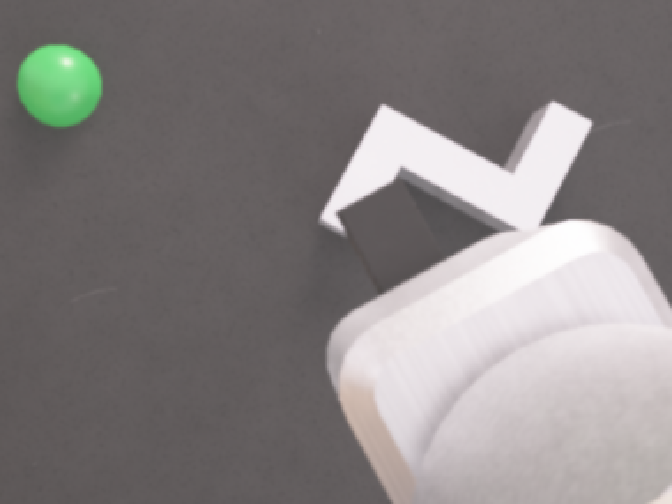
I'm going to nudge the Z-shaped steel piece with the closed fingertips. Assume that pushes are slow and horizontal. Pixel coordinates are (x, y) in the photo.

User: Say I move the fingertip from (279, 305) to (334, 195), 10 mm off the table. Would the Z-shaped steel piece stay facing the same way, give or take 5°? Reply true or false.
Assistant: false

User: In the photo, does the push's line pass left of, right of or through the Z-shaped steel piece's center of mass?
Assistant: Left of it

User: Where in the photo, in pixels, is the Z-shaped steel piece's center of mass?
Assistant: (450, 174)

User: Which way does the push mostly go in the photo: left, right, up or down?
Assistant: up
